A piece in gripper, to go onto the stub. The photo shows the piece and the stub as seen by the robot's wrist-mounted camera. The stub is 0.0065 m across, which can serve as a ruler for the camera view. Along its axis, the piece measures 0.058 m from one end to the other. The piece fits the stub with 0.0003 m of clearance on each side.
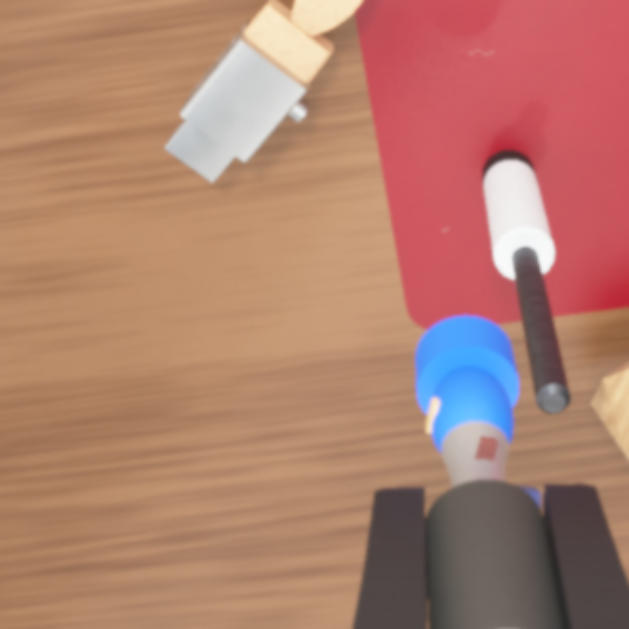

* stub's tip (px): (554, 403)
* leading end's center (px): (464, 355)
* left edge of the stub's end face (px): (543, 404)
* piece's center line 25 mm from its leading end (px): (476, 466)
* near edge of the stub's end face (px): (553, 393)
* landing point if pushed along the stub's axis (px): (459, 297)
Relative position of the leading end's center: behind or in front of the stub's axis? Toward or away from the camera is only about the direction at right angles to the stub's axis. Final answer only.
in front
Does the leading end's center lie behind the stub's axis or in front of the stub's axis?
in front
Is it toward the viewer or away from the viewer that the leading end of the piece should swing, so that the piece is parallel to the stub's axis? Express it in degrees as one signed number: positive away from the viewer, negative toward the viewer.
2
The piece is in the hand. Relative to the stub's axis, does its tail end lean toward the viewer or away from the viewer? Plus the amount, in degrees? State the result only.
2° away
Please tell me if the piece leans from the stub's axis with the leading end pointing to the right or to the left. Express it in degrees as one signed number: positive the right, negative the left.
-1
